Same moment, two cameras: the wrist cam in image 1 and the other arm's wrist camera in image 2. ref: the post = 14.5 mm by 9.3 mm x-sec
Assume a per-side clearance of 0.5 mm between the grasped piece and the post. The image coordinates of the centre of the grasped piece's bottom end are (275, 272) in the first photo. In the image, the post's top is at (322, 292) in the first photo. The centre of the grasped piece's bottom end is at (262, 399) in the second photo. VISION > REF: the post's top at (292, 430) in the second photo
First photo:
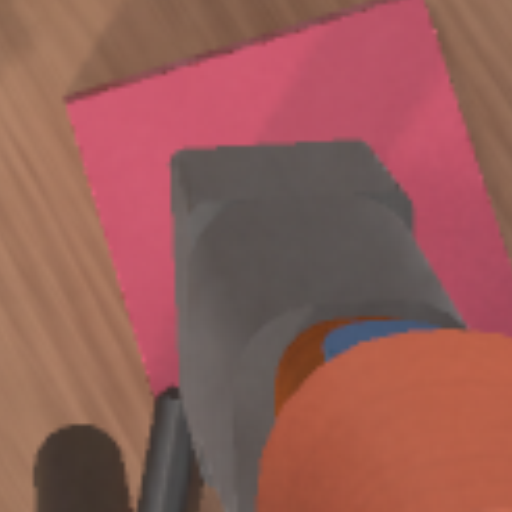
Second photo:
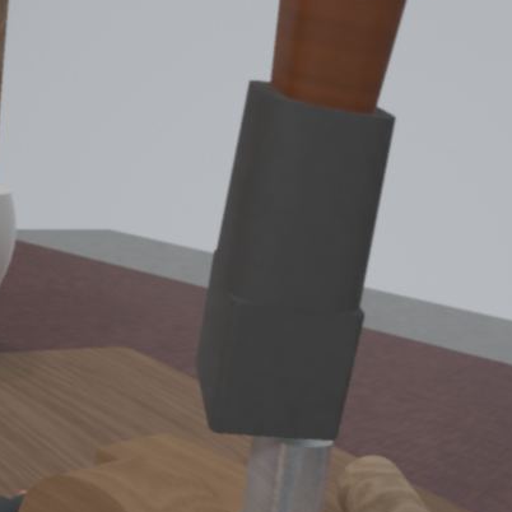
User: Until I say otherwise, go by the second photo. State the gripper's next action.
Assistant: Tilt the grasped piece's tail end 3° left and 9° to the far side, pivoting on its leading end. Turn it 14° counterclockwise, as seen from its tail end. Shift the grasped piece 5.3 mm right and 1.4 mm to the near side. Then guide it straight on.
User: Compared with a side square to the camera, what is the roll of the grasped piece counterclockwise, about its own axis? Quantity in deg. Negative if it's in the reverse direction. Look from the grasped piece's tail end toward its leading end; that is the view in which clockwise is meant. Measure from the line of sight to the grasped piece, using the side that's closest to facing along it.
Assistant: 14
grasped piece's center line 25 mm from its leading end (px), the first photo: (316, 359)
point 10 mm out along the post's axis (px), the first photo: (337, 307)
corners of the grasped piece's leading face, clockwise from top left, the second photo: (194, 362), (306, 372), (339, 442), (208, 433)
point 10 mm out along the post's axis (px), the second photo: (301, 368)
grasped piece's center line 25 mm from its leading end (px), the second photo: (291, 248)
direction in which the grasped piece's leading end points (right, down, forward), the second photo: [-0.20, 0.93, 0.31]
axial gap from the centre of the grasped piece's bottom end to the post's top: 3.9 mm
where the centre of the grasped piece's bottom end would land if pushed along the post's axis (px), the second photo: (259, 423)
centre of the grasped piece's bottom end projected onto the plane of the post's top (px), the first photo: (271, 267)
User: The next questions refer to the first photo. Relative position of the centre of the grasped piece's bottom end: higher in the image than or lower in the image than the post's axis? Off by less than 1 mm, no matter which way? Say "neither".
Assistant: higher
